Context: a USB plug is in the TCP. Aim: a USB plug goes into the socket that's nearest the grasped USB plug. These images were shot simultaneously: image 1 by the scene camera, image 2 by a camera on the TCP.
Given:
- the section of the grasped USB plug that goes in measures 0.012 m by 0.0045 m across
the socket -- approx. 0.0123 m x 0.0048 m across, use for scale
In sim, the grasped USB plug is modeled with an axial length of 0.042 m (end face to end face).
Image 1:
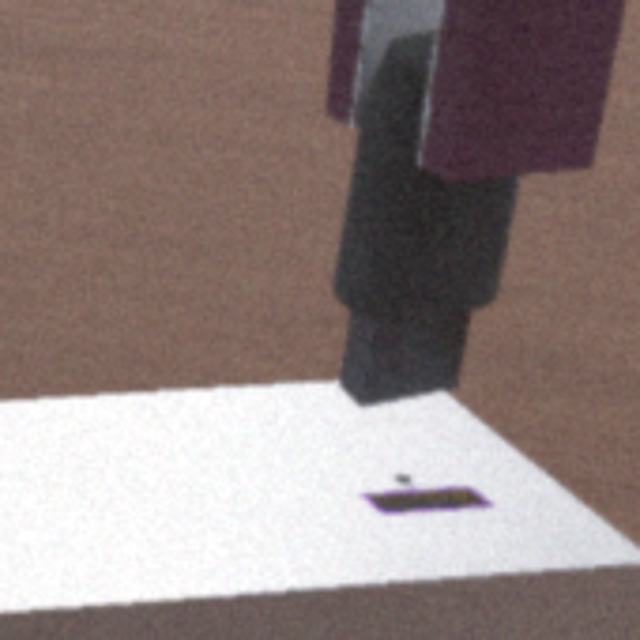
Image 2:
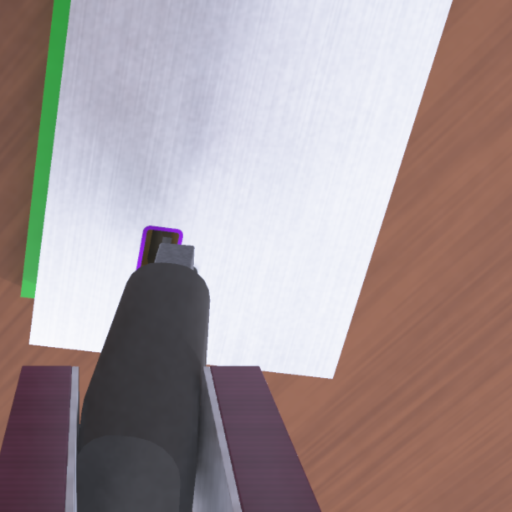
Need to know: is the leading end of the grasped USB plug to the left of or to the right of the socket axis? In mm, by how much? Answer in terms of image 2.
2.1 mm right

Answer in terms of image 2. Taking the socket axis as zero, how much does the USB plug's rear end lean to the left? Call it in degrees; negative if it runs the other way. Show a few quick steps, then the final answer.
Tip at (175, 286)
30 mm back along its center line: (145, 424)
If it were straight, that would be at (208, 449)
The difference has a component of 57.5 px to the left
At about 10.79 px/mm, that's 57.5 / 10.79 = 5.3 mm
Its rear end leans asin(5.3 / 30) = 10° that way, so its tip points to the right
Final answer: 10

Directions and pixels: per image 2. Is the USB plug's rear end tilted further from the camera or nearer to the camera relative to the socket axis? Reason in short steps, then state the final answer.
Tip at (175, 286)
30 mm back along its center line: (145, 424)
If it were straight, that would be at (208, 449)
The difference has a component of 29.1 px nearer to the camera
At about 8.57 px/mm, that's 29.1 / 8.57 = 3.4 mm
Its rear end leans asin(3.4 / 30) = 7° that way, so its tip points further from the camera
Final answer: nearer

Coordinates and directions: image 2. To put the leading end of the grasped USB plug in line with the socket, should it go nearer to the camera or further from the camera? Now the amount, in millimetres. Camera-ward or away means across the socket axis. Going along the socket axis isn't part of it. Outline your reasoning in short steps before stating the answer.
Image 2: tip at (175, 286), socket at (156, 267)
Image 1: tip at (397, 389), socket at (426, 500)
Let g be the gap along the axis, d the offset away from image 2's camera, and s the offset to the right in image 2
s ≈ 2.1 mm
In image 2 it looks 2.7 mm out along the axis: 0.48 g + 0.87 d - 0.02 s = 2.7
In image 1 it looks 11.1 mm out along the axis: 0.92 g + 0.3 d + 0.26 s = 11.1
Solving: g = 12.7 mm, d = -3.9 mm
Final answer: 3.9 mm further

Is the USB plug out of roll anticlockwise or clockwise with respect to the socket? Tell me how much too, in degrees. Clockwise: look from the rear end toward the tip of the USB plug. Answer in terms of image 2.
8 degrees anticlockwise

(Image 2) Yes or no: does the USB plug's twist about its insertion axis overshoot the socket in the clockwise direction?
No
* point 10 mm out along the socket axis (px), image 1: (436, 413)
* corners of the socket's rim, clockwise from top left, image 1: (362, 494), (469, 487), (491, 506), (383, 513)
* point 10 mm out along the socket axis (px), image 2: (162, 303)
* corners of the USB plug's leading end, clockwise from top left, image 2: (159, 242), (195, 244), (190, 328), (156, 325)
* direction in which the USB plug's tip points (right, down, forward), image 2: [0.19, -0.30, 0.93]
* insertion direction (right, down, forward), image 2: [0.00, -0.38, 0.92]
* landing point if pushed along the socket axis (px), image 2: (166, 242)
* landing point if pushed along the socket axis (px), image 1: (385, 500)
